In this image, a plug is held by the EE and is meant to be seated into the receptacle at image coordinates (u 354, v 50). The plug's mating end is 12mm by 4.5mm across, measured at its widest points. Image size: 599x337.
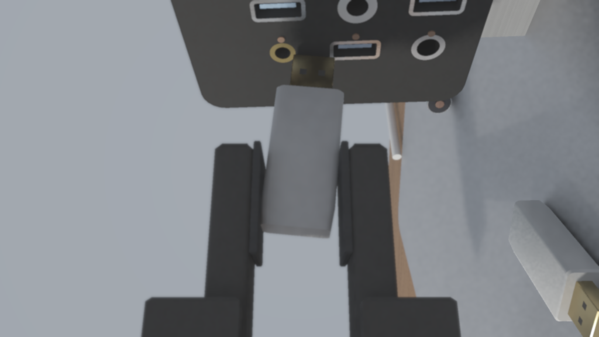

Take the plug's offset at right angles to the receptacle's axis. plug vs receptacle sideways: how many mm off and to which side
12.0 mm, left

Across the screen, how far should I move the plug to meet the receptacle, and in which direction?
12.0 mm to the right

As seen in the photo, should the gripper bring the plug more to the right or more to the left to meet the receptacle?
It should bring it more to the right.

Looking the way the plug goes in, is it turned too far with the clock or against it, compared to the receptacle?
With it

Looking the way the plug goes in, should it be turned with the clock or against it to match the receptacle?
Against it

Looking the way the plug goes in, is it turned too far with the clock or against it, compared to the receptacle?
With it

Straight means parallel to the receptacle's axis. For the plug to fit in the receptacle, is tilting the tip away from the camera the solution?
Yes

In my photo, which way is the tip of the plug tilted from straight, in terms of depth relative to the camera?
Toward the camera

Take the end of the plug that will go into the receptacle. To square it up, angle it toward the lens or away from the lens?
Away from the lens

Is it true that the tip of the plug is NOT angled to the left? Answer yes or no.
yes

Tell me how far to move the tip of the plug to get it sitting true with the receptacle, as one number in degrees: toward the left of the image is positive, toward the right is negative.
7°
